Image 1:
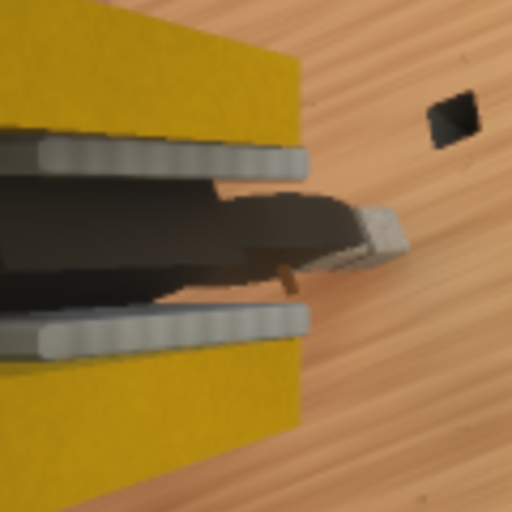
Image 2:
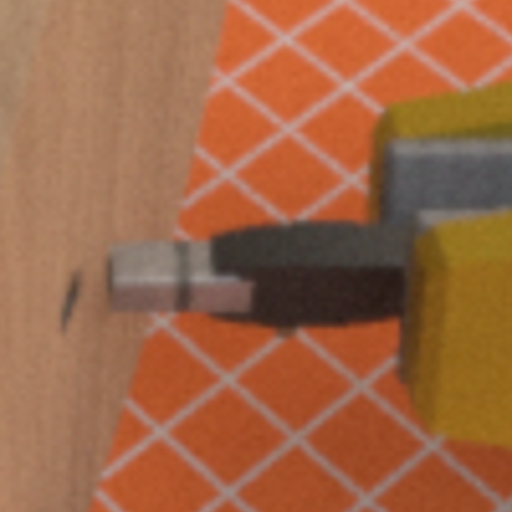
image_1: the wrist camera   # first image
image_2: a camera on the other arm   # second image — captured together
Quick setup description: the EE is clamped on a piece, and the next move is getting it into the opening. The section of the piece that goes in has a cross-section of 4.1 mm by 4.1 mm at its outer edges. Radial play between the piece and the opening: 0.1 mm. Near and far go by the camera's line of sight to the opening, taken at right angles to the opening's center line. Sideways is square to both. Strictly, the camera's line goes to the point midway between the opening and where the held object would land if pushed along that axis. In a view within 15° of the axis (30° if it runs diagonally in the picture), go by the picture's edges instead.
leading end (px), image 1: (380, 237)
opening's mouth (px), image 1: (453, 119)
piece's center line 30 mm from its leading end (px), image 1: (109, 243)
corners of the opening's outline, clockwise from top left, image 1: (425, 107), (473, 88), (482, 132), (434, 152)
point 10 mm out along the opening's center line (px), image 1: (371, 74)
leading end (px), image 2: (110, 277)
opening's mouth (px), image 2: (70, 299)
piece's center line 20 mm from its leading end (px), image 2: (371, 274)
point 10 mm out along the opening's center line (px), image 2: (205, 335)
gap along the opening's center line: 0.8 mm
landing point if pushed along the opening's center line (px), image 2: (99, 275)
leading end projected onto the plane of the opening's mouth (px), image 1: (387, 240)

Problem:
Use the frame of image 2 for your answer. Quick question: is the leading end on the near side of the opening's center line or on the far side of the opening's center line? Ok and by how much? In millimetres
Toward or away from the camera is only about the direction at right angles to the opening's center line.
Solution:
far side, 10.9 mm

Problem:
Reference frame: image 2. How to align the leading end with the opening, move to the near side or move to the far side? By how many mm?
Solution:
near side, 10.9 mm

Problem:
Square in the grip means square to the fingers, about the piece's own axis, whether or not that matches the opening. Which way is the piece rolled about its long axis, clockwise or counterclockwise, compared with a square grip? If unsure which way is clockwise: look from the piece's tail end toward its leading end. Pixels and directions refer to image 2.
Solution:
counterclockwise

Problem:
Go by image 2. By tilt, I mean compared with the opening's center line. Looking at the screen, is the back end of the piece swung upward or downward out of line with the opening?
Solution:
upward

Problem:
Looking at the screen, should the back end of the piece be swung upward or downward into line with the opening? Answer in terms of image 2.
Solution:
downward

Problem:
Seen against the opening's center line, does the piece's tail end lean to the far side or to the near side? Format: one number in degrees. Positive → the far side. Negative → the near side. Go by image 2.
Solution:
12

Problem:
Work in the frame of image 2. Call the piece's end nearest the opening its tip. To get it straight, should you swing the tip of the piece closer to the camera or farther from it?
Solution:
farther

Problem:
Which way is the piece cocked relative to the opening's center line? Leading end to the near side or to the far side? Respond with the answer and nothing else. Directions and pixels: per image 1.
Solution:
far side
